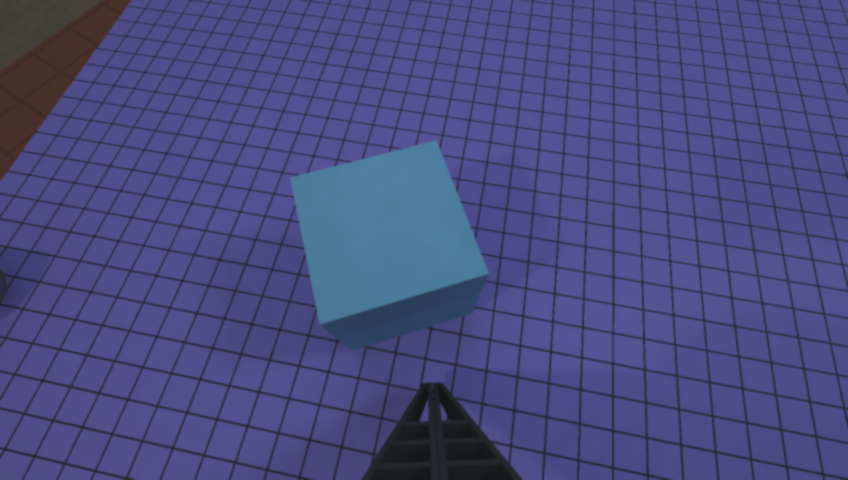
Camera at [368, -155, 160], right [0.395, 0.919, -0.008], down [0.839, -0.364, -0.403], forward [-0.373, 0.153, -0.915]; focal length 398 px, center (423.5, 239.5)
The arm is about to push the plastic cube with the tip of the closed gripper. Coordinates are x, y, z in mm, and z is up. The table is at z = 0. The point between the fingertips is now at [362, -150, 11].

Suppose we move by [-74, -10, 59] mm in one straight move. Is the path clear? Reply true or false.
false

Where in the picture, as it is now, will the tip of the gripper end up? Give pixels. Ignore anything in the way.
[295, 135]

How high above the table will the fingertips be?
70 mm

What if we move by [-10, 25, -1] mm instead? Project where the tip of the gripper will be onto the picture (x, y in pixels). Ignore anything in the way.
[484, 336]
